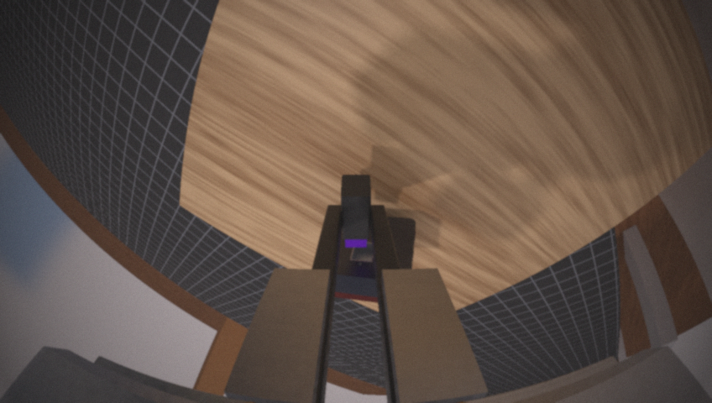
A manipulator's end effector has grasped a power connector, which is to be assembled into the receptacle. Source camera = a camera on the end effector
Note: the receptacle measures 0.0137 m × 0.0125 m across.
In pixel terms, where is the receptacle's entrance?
[363, 251]

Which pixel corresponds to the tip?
[356, 238]

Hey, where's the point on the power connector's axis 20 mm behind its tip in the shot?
[356, 215]

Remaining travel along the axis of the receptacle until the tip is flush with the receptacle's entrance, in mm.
11.9 mm

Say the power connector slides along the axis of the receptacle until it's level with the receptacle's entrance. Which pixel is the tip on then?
[358, 250]

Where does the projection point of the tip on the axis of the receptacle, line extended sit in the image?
[361, 239]

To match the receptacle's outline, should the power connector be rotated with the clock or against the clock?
with

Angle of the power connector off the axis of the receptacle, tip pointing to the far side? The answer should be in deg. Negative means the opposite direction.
2

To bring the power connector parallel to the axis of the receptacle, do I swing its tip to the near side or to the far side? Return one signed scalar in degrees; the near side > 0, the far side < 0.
2

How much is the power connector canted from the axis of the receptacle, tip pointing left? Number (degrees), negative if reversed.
6
